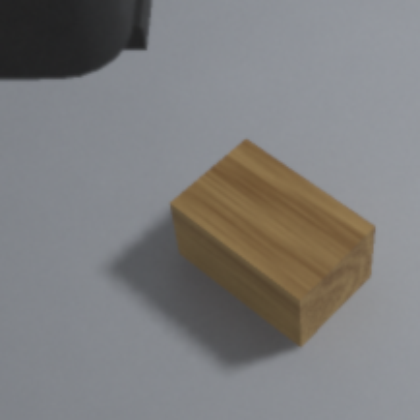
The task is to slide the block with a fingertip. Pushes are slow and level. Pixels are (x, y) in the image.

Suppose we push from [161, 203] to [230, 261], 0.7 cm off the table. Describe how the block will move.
It slides, and turns counterclockwise by about 25° (seen from above).
